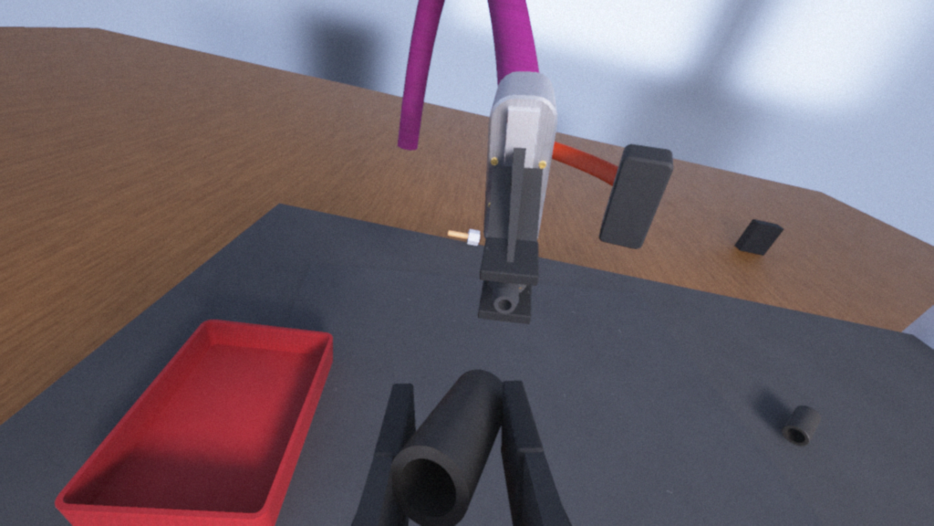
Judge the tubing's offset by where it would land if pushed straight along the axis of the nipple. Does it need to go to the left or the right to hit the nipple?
right

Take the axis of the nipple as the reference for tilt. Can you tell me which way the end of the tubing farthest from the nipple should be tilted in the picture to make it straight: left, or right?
Right

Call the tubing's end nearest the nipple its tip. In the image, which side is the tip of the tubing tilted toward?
Right

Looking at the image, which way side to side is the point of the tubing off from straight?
Right

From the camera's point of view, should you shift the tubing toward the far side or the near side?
The far side

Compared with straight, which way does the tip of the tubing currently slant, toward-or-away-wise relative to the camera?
Away from the camera

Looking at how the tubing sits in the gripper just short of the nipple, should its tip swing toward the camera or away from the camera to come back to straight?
Its tip should swing 23° toward the camera.

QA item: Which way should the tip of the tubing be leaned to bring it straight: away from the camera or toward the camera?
The tip should be leaned 23° toward the camera.
